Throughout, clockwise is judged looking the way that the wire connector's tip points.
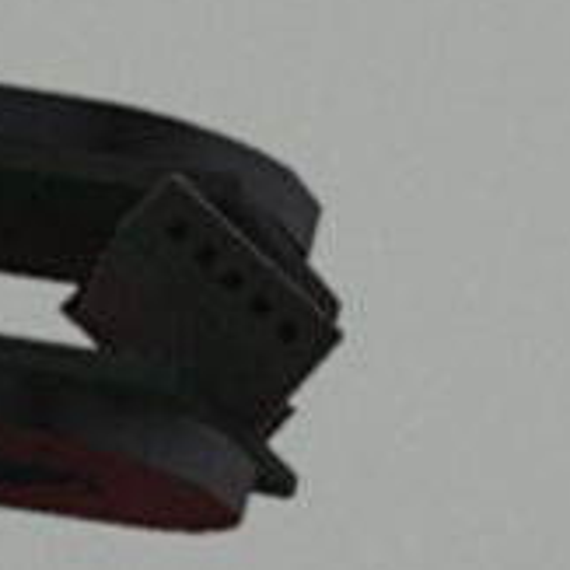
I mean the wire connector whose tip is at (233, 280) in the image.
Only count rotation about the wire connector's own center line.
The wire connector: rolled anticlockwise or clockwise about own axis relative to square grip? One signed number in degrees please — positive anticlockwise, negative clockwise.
+28
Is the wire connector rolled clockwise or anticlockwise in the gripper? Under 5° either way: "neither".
Anticlockwise
